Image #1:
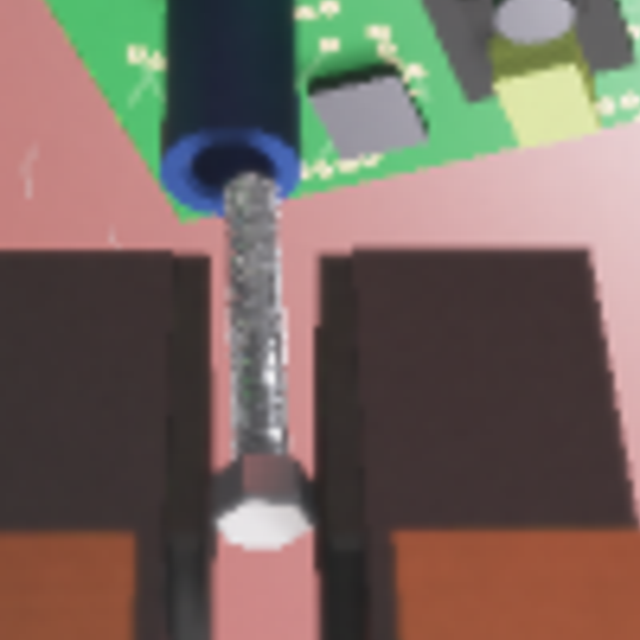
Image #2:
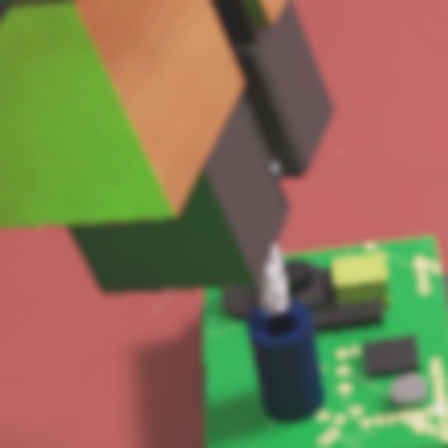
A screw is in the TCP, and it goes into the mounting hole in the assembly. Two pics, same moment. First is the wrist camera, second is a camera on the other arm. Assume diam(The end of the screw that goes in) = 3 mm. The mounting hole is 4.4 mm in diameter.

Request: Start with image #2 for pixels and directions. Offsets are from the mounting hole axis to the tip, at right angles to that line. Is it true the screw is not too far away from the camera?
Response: No
